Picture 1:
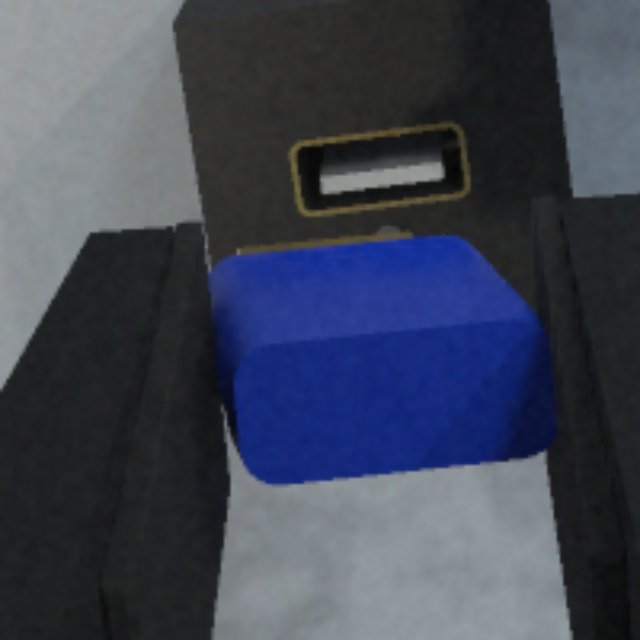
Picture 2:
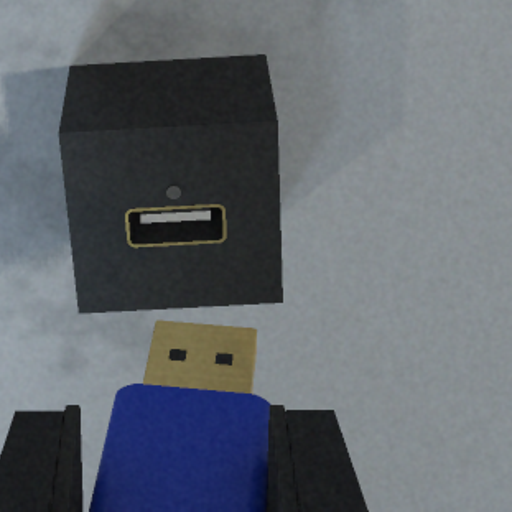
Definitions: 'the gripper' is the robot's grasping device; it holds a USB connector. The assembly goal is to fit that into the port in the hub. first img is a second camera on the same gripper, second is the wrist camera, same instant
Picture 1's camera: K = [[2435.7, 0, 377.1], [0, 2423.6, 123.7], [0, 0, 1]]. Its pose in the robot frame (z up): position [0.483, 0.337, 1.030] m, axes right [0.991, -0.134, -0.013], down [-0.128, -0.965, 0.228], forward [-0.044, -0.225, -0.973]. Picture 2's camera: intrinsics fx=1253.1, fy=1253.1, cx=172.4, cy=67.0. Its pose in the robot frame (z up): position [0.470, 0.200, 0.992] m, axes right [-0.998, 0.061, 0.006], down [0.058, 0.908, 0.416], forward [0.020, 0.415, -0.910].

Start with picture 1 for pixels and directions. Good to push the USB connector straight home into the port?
No. Swing the USB connector's back end 7 degrees left and 7 degrees down in the image, pivoting on its tip. Turn it 3 degrees counterclockwise, as seen from its back end. Shift the USB connector 3.3 mm right and 0.7 mm up in the image. Then push it straight in.
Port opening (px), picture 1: (380, 169)
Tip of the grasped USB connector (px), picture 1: (326, 271)
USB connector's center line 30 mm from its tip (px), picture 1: (377, 363)
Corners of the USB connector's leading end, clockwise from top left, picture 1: (235, 247), (411, 230), (416, 294), (241, 312)
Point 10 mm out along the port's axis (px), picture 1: (378, 202)
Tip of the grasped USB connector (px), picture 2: (206, 337)
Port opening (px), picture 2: (176, 225)
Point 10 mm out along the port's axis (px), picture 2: (176, 266)
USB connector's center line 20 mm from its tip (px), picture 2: (185, 469)
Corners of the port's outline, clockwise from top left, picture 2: (127, 211), (221, 206), (223, 239), (130, 244)
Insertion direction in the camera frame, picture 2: [-0.01, -0.42, 0.91]
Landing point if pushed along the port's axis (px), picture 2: (200, 223)
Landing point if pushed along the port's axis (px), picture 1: (337, 177)

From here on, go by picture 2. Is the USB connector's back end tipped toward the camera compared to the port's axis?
No

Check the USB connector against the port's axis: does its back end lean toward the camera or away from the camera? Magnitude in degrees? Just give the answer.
Away, 6 degrees
